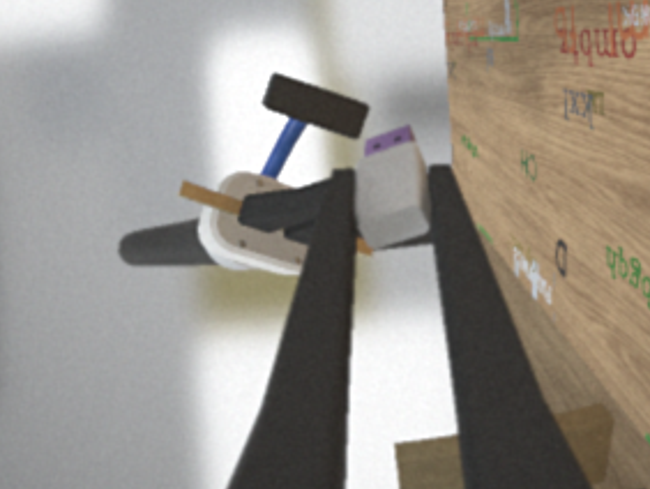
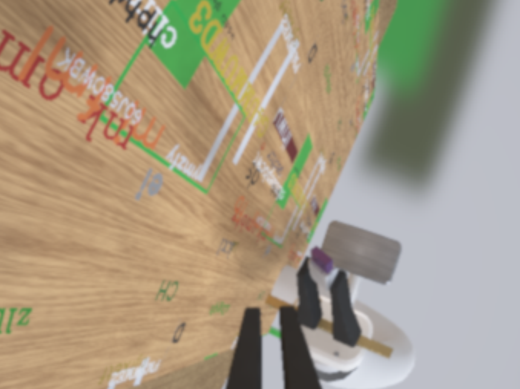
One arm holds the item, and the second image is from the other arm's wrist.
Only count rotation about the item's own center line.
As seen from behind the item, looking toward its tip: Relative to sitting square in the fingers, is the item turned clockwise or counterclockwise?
counterclockwise

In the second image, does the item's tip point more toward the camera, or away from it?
toward

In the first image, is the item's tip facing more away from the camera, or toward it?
away

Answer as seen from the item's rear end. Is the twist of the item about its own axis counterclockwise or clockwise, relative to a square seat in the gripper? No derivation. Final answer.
counterclockwise

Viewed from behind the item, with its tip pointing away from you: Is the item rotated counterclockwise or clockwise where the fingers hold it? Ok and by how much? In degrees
counterclockwise, 20°

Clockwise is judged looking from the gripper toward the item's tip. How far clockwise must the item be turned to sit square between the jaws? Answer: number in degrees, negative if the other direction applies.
+20
